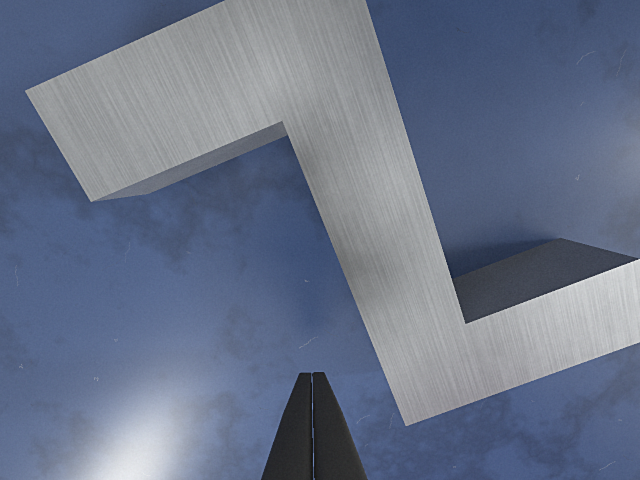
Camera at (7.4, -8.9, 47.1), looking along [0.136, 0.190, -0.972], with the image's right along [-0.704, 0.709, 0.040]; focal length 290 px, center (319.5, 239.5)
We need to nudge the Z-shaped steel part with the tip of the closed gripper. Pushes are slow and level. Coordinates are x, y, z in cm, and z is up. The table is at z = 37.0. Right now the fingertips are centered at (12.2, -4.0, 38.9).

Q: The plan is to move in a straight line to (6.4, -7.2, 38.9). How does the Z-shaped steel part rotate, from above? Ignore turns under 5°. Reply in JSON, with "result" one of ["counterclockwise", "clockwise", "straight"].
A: {"result": "straight"}
